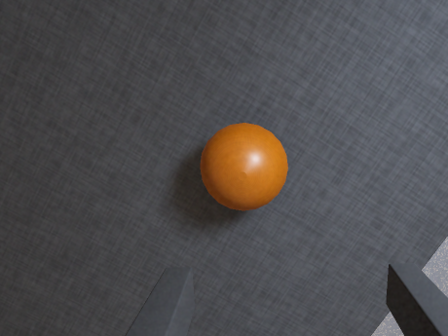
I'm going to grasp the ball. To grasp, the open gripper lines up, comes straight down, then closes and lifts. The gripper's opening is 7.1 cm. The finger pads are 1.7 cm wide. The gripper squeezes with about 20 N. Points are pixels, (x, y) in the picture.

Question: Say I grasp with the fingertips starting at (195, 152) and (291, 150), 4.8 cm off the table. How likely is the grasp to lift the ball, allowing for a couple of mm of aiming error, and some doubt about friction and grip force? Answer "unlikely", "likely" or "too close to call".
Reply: too close to call
